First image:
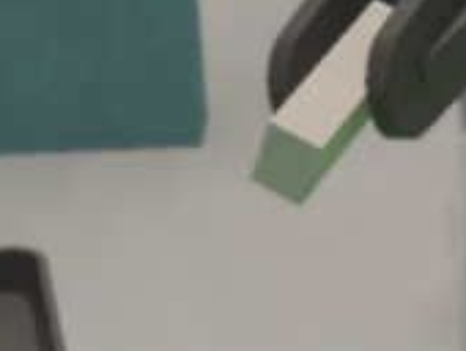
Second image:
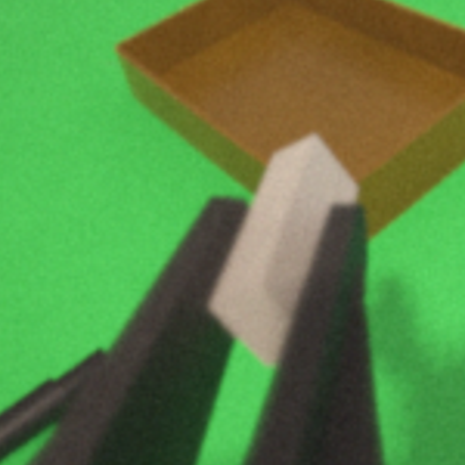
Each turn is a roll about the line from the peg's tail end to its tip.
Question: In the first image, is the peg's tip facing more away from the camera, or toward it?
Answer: Toward

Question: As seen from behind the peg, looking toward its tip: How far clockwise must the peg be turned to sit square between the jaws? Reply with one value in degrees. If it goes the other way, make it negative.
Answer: 32
